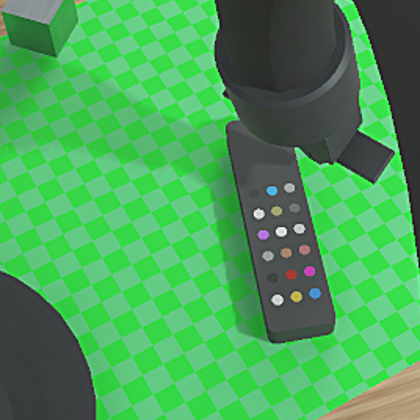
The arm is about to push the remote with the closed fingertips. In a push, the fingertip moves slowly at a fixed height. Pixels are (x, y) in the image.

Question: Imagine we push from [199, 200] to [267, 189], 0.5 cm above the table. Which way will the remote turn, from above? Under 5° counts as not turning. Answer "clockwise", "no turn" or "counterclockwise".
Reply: clockwise
